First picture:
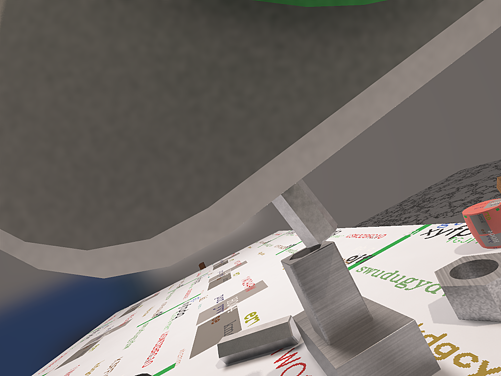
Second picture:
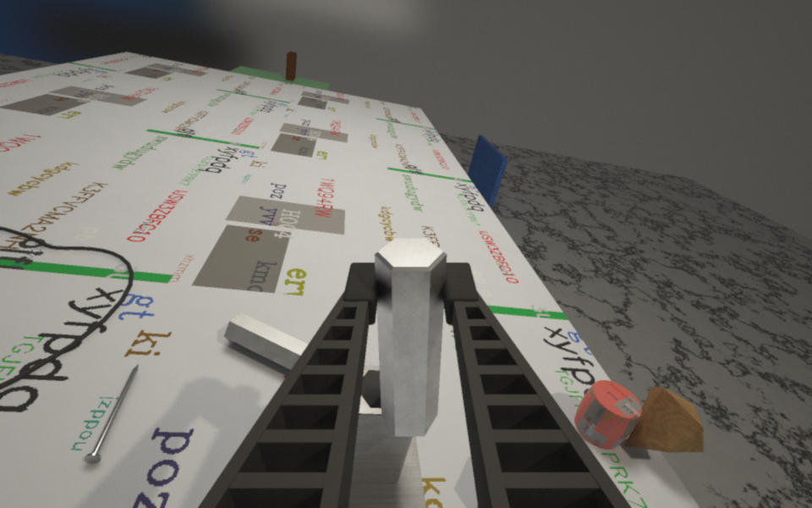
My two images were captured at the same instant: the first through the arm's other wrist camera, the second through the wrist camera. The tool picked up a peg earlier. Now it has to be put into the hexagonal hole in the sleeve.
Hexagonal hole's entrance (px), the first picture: (305, 251)
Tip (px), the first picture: (323, 237)
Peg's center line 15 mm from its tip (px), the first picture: (306, 215)
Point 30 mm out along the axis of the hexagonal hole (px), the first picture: (283, 206)
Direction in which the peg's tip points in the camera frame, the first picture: [0.61, 0.79, -0.09]
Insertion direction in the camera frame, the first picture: [0.44, 0.89, -0.10]
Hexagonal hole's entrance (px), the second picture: (382, 388)
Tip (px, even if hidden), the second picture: (409, 416)
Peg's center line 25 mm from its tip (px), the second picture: (409, 368)
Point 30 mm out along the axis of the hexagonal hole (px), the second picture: (396, 334)
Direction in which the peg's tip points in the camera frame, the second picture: [0.00, 0.87, 0.50]
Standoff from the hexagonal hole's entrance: 5.5 mm
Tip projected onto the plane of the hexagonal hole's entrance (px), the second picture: (406, 425)
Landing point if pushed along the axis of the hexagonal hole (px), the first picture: (328, 246)
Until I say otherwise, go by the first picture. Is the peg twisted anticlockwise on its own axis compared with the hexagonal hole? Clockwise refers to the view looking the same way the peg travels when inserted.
No
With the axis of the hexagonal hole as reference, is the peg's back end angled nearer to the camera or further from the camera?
Nearer
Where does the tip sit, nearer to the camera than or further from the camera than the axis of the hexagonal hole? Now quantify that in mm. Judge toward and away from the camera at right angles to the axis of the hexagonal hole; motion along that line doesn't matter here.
14.7 mm nearer
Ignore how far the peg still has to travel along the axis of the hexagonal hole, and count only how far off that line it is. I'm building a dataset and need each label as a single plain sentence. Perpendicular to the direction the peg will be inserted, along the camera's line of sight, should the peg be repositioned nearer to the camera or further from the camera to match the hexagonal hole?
It should be repositioned further from the camera.
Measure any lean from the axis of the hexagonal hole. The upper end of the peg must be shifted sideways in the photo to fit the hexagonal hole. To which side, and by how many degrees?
Right, 11°
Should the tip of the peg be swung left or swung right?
It should be swung left.
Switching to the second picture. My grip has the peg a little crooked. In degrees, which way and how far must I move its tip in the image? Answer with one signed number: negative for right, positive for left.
11°
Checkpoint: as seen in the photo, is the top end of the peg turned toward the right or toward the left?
left
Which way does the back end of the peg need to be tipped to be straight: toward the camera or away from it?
The back end needs to be tipped away from the camera.
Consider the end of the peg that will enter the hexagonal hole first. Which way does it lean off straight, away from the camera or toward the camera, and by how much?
Away from the camera, 3°
